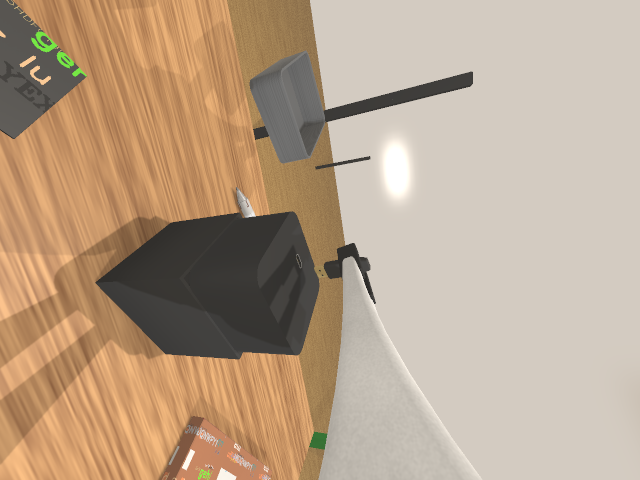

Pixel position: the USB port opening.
[299, 261]

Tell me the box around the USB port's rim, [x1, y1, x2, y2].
[296, 254, 301, 267]

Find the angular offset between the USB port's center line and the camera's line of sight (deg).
66.7

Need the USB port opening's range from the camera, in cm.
15.1 cm

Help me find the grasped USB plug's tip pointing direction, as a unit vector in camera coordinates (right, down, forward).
[-0.89, 0.20, 0.40]

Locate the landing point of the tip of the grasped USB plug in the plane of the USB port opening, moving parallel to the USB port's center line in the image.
[303, 273]

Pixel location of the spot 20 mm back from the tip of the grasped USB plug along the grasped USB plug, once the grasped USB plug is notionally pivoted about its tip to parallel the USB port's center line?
[349, 270]

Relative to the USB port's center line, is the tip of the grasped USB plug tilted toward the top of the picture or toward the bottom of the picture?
Down

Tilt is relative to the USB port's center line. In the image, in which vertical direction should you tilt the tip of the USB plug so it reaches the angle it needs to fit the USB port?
Up

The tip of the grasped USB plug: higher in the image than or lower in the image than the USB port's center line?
Lower

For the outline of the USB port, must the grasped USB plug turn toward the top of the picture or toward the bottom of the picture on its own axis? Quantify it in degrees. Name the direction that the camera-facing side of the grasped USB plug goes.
Can't tell exactly from this view: somewhere between 8.0° up and 26.0° down. I'd look again from closer, or from another side.

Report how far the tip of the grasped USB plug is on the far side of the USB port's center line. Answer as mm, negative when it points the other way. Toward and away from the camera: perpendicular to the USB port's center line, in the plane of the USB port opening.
6

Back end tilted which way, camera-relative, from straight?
Toward the camera.

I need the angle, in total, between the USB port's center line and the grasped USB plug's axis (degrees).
8.3
